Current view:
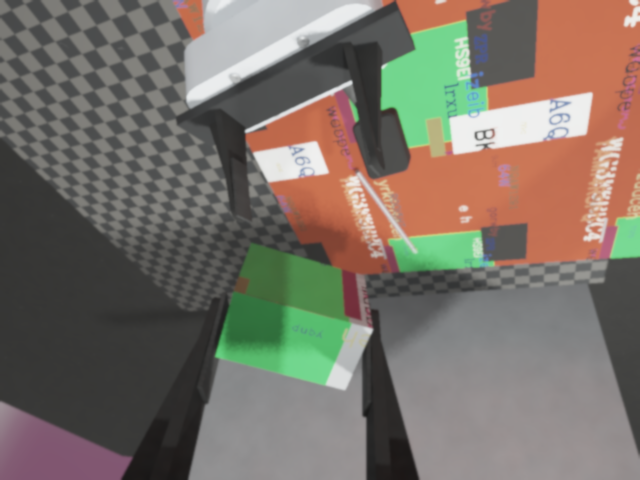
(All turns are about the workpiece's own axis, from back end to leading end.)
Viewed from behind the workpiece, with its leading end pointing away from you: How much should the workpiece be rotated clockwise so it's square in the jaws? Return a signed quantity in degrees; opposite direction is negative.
-14.4

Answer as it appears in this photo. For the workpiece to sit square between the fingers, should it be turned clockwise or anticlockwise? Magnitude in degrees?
14.4° anticlockwise
